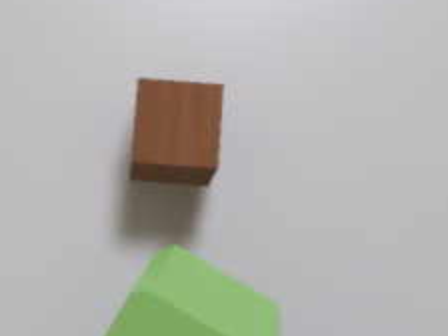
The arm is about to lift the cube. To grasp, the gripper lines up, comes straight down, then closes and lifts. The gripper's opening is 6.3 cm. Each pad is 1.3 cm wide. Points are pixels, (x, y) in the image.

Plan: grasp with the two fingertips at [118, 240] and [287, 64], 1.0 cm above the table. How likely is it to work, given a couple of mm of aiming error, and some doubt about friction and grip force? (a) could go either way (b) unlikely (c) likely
a
